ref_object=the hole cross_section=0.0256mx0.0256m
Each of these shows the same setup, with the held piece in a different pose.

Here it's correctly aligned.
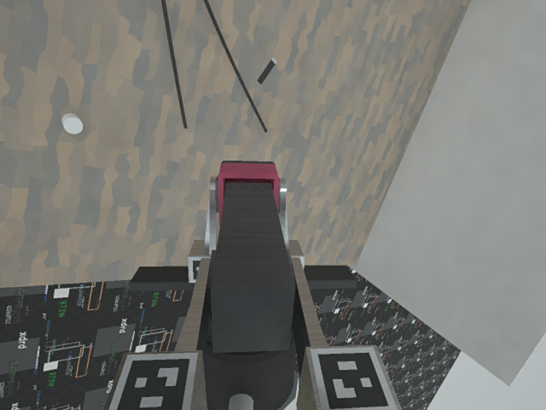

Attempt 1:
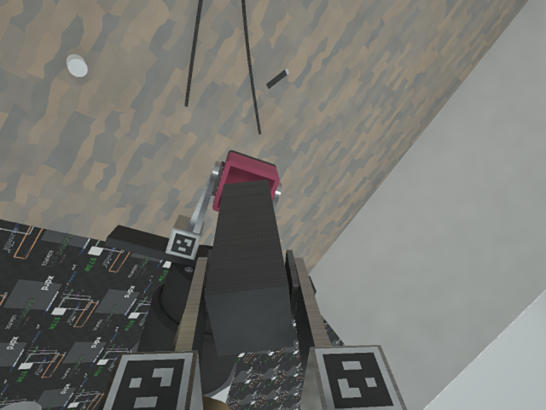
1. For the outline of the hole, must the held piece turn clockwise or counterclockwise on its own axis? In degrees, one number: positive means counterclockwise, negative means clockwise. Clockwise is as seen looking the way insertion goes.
-26
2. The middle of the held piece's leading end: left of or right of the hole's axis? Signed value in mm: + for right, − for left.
1
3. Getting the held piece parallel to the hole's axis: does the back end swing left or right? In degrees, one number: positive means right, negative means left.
0
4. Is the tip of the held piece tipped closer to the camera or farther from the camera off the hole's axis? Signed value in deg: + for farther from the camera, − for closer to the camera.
0
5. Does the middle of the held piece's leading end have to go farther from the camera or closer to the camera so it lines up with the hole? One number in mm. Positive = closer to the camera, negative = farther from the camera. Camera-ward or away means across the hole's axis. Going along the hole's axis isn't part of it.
-1
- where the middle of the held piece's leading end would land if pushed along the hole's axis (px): (248, 191)

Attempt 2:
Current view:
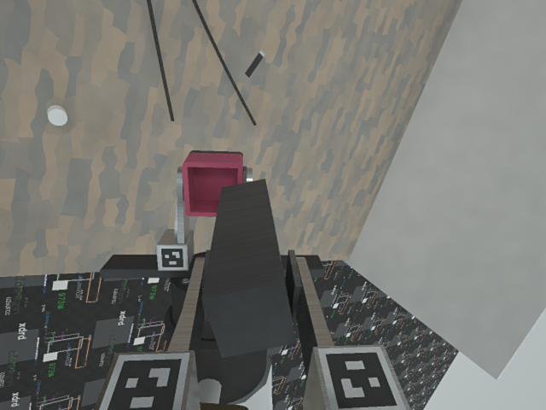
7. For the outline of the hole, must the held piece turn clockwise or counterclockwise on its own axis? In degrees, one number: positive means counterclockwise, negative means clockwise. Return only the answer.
-13
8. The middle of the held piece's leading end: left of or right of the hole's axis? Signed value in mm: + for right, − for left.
19
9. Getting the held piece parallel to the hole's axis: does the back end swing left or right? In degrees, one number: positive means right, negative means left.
0
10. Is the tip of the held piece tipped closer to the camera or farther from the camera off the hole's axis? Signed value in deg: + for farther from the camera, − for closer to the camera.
1
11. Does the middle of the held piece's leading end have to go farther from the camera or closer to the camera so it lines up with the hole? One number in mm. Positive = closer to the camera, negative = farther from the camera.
1
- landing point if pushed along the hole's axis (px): (248, 196)

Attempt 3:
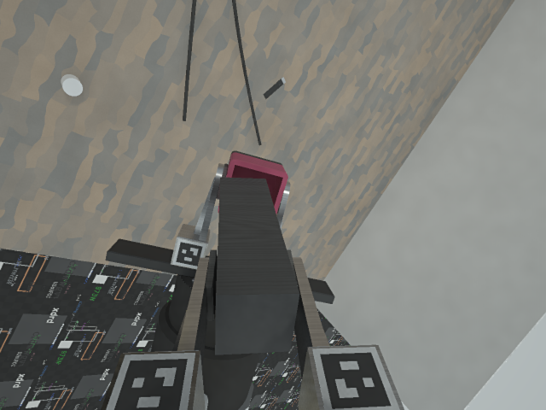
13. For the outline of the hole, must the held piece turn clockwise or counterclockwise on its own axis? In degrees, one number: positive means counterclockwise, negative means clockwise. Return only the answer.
-12
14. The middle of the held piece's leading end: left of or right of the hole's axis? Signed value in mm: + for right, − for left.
-6
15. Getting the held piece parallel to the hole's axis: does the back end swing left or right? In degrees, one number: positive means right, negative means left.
-2
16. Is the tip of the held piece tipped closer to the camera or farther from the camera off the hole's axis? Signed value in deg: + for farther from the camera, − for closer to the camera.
-6
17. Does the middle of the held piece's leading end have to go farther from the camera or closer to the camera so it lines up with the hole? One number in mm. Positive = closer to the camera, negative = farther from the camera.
1
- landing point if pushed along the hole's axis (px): (242, 196)

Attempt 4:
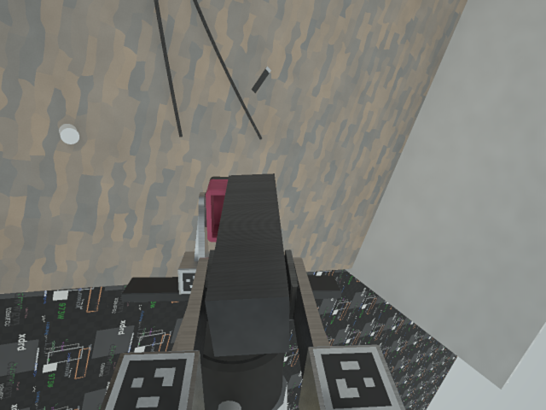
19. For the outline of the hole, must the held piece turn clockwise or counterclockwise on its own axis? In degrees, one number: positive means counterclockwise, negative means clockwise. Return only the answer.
-5
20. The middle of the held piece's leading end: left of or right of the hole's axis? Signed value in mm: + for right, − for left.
9
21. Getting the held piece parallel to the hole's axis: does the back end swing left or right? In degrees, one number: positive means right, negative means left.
2
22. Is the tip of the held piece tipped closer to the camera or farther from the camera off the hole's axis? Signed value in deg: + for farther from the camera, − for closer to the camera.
-5
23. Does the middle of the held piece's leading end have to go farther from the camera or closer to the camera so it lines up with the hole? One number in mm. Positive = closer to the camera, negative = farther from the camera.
-16
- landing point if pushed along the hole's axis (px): (252, 190)

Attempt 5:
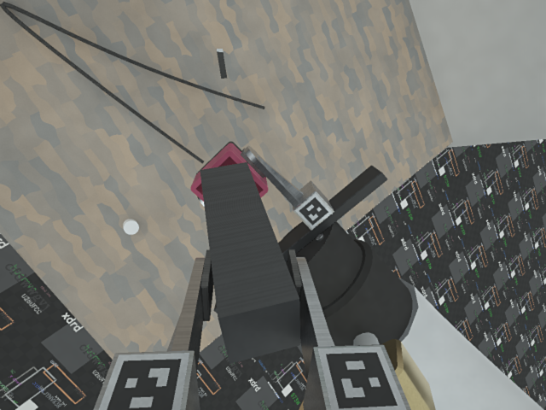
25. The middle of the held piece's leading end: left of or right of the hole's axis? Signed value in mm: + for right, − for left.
-2
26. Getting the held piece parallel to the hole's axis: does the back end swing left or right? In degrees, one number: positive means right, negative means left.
-11
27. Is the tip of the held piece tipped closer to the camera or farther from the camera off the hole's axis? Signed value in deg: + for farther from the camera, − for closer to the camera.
-9
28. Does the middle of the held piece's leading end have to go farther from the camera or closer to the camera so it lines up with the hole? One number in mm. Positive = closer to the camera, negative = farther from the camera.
-6
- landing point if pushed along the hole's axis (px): (228, 178)

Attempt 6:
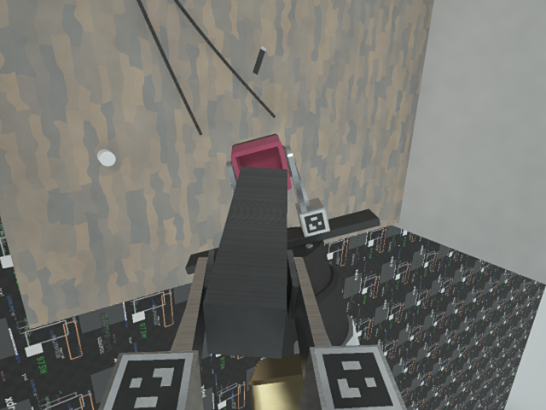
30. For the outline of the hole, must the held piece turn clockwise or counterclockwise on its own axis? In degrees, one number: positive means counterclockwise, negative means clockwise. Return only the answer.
17
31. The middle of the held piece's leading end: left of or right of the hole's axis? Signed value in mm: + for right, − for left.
-1
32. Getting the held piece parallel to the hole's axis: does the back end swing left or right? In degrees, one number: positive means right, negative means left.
8
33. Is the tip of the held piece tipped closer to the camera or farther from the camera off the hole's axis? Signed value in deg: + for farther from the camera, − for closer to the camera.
-8
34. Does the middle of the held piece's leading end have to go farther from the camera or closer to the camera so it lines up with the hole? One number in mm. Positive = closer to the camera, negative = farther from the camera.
-2
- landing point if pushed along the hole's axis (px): (260, 168)

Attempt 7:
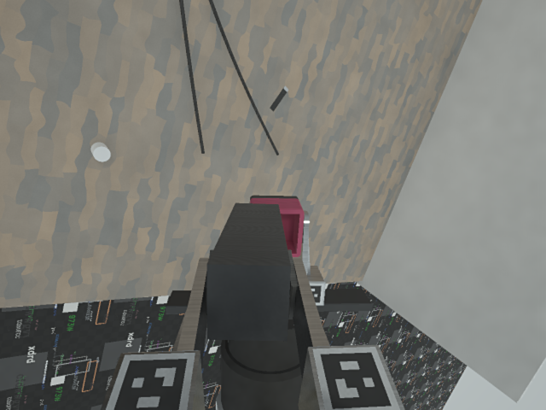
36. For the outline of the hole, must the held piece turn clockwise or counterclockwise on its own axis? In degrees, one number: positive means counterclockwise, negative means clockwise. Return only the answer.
0
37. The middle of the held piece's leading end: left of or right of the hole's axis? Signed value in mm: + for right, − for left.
-10
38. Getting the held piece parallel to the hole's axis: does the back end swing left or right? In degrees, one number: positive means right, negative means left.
2
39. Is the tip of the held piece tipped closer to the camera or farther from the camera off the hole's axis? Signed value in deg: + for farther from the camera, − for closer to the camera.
10
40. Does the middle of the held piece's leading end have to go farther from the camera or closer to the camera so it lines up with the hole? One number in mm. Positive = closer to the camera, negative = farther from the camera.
-13
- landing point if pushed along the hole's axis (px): (255, 215)
